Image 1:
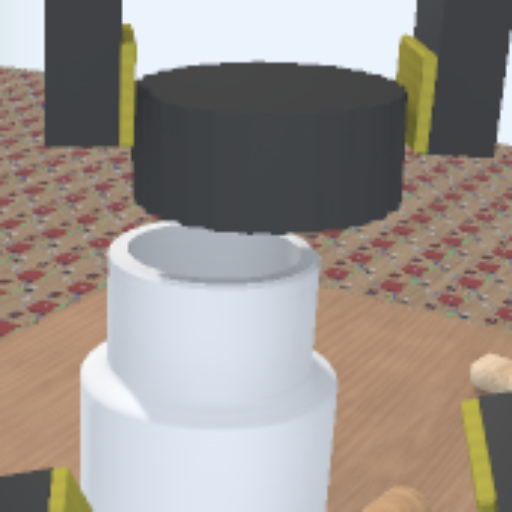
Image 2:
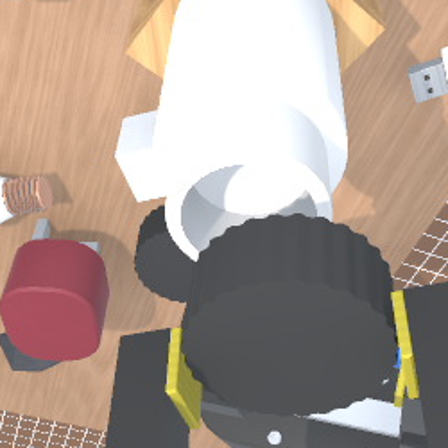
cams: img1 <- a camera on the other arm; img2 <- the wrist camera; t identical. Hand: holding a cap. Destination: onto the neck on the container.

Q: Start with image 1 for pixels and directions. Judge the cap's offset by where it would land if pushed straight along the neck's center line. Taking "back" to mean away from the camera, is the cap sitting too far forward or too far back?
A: too far forward

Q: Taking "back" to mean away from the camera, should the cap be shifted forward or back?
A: back
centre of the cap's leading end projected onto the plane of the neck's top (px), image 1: (262,269)
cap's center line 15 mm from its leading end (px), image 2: (289,345)
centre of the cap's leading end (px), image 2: (291,290)
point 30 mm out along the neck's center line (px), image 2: (245,326)
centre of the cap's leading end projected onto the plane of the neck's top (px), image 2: (290,248)
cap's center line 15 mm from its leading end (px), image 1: (268,100)

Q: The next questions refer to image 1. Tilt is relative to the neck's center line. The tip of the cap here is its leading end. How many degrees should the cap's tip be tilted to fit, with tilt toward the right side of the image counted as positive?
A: -2.5°

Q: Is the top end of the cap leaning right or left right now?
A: Left
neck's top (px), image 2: (248,220)
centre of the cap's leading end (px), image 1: (267,193)
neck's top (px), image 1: (214,249)
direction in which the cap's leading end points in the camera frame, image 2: [0.04, -0.75, 0.66]
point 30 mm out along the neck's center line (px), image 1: (222,72)
